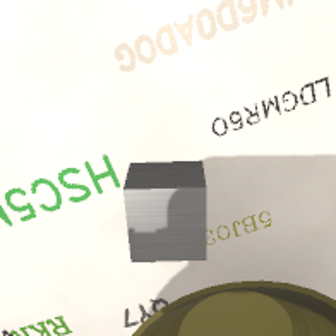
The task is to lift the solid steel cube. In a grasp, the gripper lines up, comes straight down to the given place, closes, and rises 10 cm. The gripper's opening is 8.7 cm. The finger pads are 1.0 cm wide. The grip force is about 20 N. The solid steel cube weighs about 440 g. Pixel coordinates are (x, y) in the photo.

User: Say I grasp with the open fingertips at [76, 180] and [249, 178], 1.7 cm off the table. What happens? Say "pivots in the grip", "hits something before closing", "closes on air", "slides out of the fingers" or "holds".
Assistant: holds
